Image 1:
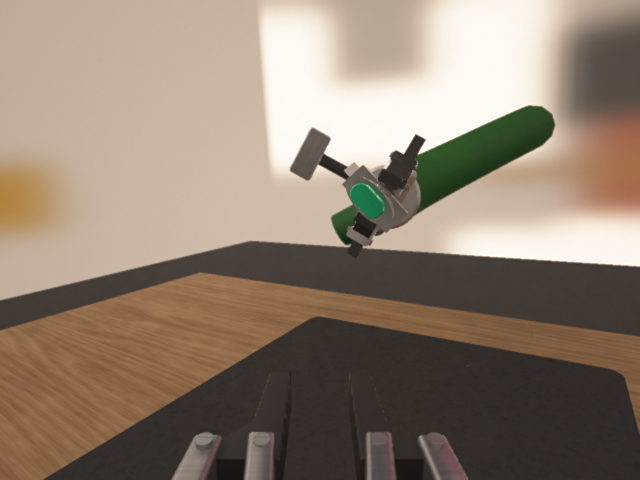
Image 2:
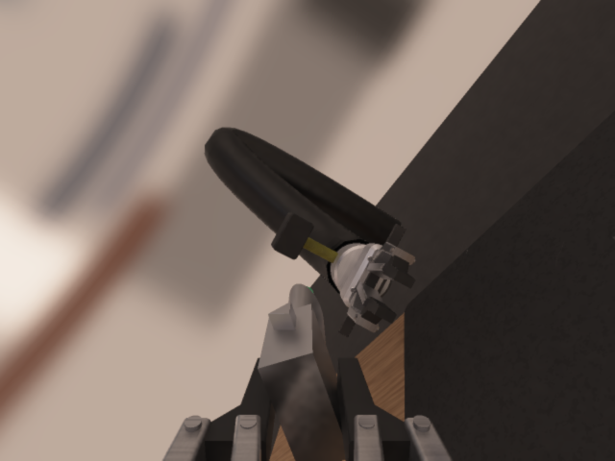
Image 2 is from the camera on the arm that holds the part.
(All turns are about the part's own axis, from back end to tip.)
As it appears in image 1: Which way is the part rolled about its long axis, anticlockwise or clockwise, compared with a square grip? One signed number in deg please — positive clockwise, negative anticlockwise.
18

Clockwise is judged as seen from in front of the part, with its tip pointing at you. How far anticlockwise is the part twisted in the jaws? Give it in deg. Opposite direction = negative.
-18
